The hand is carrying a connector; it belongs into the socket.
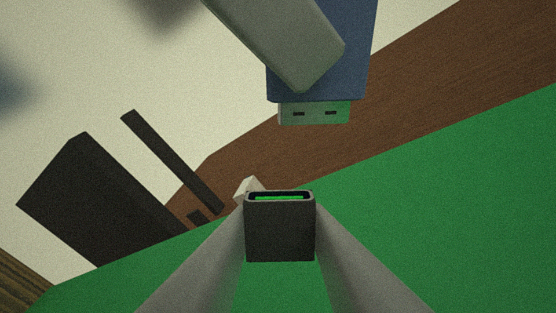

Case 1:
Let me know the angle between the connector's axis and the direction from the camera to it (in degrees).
69

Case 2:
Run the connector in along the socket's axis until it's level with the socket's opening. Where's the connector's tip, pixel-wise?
x=311, y=201

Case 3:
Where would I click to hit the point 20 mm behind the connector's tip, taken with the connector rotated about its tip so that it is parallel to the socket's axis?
x=313, y=49

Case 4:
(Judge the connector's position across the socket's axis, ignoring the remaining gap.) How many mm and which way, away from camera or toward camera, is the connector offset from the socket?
4.4 mm toward the camera.

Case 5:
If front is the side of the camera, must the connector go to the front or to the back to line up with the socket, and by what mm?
To the back, 4.4 mm.

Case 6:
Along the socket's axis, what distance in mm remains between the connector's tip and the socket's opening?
26.4 mm

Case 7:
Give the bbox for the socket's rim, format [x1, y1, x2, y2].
[247, 190, 311, 200]

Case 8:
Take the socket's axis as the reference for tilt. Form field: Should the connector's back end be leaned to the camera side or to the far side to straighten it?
The back end should be leaned 13° to the far side.

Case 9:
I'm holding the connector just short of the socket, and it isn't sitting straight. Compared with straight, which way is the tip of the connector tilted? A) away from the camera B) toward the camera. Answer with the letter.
A

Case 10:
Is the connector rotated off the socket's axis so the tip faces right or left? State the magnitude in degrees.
1 degree left

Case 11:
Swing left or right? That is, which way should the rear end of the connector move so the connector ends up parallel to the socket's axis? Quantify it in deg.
1 degree left

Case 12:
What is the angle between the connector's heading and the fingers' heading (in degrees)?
45

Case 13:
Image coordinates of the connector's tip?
x=312, y=120

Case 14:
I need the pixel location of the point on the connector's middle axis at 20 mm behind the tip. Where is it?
x=315, y=49

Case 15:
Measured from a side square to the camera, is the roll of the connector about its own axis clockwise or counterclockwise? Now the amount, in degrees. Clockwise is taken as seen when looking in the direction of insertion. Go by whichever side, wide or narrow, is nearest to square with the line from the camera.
10 degrees counterclockwise

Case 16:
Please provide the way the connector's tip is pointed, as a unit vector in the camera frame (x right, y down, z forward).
[0.02, 0.88, 0.48]

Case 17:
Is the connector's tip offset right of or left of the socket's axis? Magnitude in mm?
10.7 mm right

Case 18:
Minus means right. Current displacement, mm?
-10.7 mm

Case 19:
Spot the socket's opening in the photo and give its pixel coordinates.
x=279, y=195
